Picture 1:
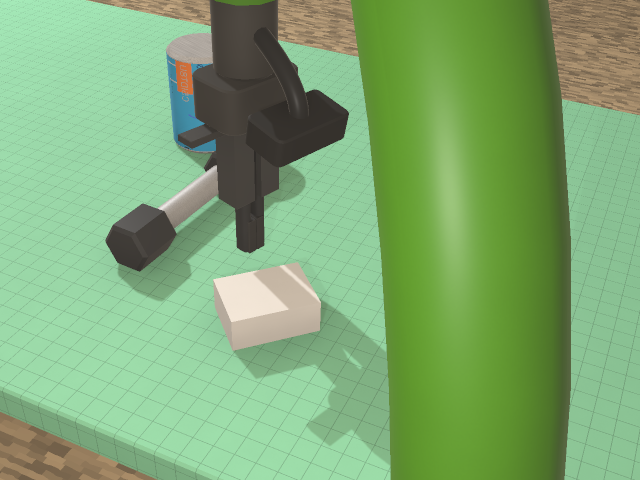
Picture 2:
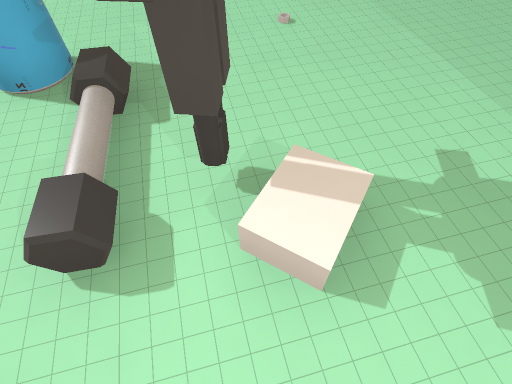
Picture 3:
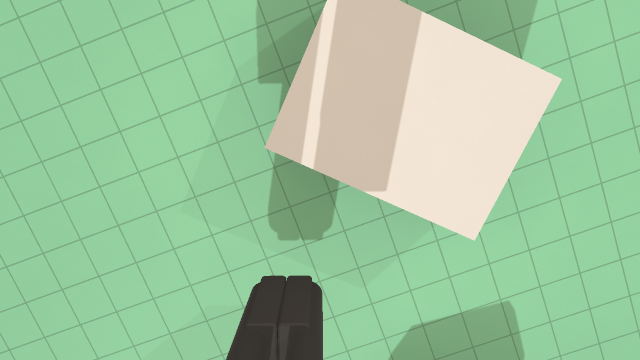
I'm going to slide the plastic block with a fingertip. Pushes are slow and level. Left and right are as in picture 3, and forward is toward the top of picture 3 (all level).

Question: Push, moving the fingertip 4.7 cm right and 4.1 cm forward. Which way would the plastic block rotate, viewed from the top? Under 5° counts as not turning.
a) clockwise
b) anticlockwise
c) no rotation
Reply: b
